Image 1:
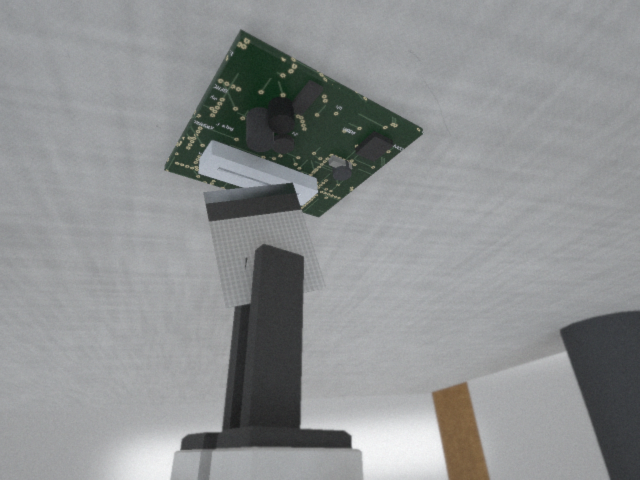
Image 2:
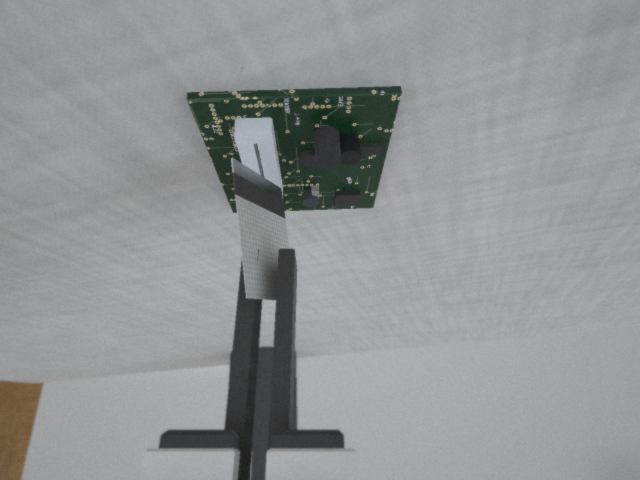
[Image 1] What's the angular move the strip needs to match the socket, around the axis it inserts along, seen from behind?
23 degrees clockwise
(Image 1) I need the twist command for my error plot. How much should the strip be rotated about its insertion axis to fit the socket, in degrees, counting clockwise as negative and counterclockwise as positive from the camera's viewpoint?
-23°
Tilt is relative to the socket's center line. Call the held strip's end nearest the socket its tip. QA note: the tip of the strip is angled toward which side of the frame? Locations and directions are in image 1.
Left
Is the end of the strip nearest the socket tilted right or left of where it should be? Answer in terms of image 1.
left
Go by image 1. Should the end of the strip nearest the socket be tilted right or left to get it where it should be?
right
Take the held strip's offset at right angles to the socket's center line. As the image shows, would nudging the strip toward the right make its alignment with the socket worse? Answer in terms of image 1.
No
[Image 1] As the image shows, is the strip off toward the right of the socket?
No
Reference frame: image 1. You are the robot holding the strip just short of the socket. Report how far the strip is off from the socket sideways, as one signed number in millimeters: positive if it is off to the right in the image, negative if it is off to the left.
-3.5 mm
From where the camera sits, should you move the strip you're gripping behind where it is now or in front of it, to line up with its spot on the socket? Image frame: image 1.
Behind
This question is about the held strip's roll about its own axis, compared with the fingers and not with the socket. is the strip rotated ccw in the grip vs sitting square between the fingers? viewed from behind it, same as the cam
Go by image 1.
yes
